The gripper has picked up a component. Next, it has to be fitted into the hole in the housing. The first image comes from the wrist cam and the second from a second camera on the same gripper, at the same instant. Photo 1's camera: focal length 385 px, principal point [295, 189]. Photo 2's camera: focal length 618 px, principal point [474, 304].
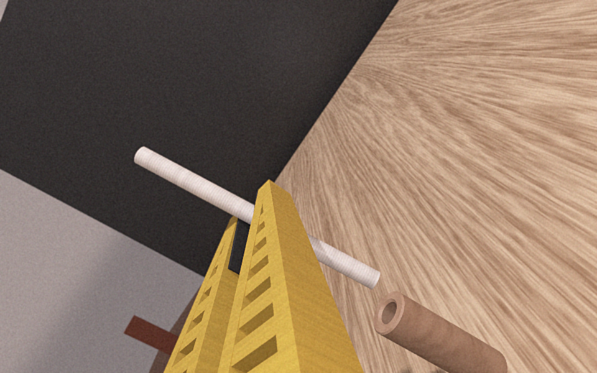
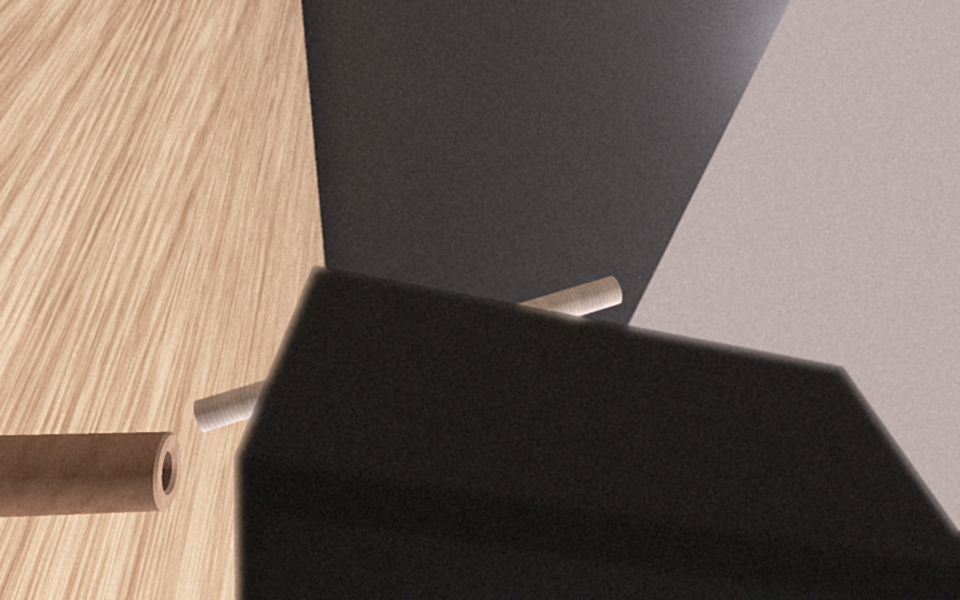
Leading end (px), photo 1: [375, 280]
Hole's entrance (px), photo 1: [387, 311]
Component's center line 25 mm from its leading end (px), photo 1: [289, 234]
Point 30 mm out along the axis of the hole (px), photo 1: [280, 250]
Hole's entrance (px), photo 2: [169, 470]
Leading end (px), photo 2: [199, 416]
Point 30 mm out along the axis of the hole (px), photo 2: [383, 464]
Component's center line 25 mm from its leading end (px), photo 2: [358, 367]
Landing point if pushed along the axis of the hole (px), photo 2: [185, 416]
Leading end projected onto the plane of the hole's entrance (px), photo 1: [381, 284]

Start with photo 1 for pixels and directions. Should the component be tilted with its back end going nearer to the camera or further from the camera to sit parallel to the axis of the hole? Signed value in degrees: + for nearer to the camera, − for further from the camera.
+17

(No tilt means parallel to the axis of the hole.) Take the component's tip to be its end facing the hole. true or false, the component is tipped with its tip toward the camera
true

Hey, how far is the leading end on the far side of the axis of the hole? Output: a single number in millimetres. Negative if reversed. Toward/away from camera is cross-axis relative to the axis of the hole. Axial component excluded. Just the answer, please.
+8.1

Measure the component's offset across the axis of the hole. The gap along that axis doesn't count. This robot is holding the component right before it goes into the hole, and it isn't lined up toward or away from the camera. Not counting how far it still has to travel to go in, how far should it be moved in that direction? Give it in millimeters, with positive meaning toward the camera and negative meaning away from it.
+8.1 mm

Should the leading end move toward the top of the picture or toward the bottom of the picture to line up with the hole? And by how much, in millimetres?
5.1 mm down

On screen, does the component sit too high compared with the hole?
Yes
